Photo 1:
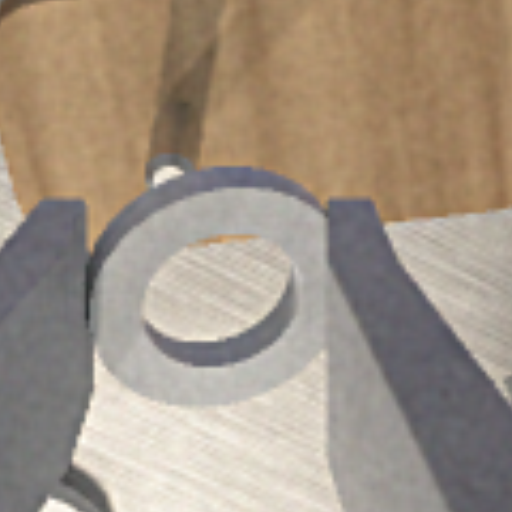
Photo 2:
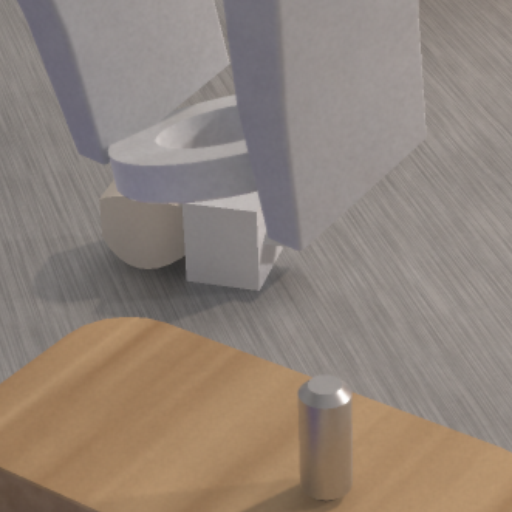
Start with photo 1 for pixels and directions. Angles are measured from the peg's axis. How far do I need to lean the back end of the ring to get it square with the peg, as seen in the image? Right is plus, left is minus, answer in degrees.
-16°

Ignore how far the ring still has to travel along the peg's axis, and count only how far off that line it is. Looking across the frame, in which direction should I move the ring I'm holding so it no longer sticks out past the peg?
To the left.

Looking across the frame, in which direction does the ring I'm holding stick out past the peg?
To the right.

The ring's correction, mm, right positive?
-6.6 mm

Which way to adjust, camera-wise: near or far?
Far.

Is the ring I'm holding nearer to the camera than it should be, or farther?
It's nearer than it should be.

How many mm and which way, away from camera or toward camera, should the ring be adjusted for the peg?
7.5 mm away from the camera.
